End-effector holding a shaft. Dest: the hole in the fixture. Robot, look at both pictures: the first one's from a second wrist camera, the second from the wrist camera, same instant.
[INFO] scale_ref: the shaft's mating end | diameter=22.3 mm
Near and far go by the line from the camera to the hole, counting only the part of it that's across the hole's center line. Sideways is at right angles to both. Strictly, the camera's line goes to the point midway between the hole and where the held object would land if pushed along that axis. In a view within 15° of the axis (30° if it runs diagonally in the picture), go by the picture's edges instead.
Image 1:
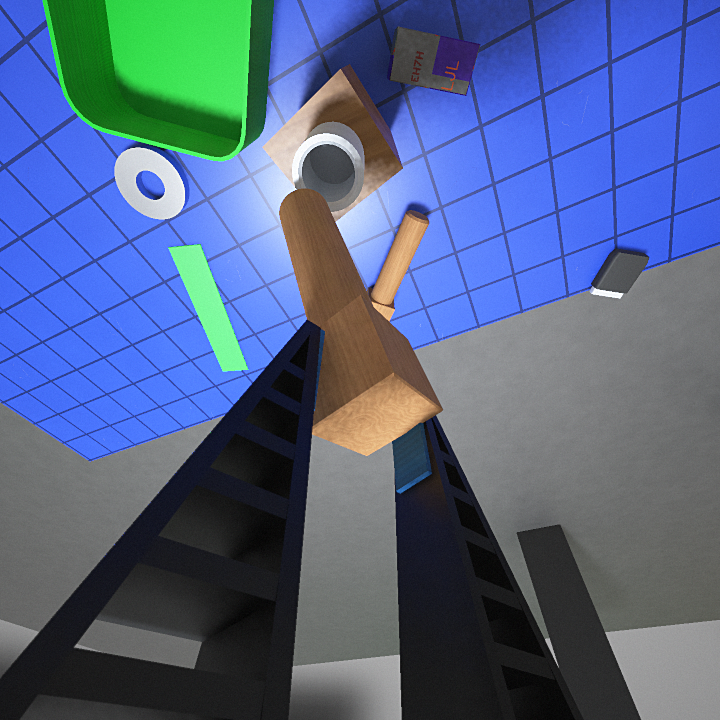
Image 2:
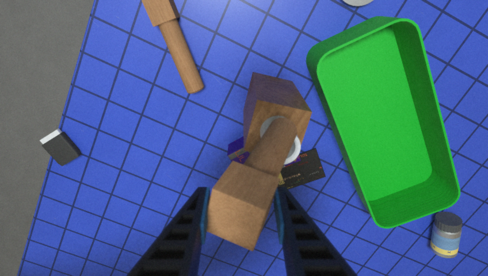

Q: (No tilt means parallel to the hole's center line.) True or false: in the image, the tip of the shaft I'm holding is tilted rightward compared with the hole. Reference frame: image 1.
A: False
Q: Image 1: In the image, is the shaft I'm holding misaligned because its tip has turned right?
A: No
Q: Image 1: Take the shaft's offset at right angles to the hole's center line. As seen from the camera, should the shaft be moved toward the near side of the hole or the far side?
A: near
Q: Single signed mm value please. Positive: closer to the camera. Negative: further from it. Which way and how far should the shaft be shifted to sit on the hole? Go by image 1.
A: 17
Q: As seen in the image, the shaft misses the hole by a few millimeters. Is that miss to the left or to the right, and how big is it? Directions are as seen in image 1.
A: To the left, 5 mm
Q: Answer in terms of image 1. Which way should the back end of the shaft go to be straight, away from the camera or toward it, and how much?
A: Toward the camera, 2 degrees.
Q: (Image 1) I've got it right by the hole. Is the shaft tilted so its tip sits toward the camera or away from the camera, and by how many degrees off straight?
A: Tip toward the camera, 2°
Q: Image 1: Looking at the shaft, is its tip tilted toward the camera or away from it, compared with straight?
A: toward
